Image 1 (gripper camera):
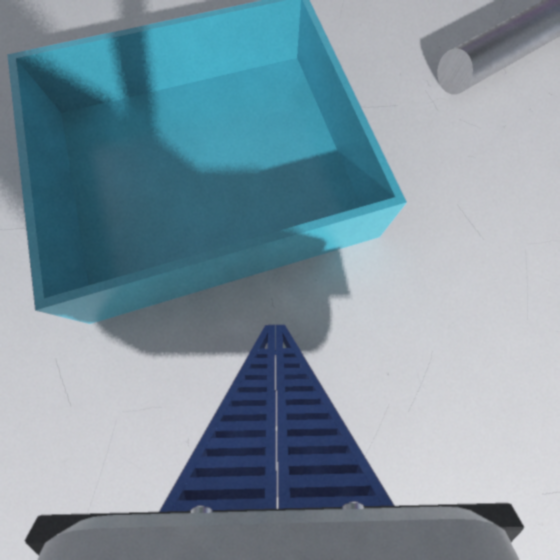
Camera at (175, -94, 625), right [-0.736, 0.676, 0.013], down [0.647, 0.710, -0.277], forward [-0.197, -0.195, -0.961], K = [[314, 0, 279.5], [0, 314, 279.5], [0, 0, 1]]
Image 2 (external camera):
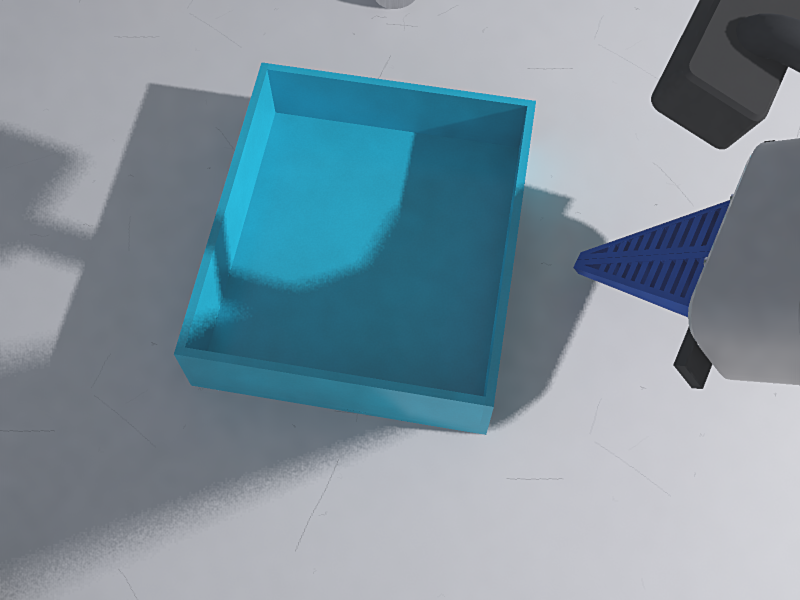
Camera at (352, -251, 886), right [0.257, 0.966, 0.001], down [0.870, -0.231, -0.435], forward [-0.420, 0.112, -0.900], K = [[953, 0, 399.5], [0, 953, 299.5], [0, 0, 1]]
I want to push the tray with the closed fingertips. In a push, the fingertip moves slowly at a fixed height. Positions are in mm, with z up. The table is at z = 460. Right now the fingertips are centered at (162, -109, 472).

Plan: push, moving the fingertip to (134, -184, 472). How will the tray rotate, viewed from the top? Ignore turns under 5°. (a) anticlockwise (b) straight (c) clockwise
b

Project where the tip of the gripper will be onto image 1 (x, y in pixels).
(220, 193)

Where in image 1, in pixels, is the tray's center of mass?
(205, 158)
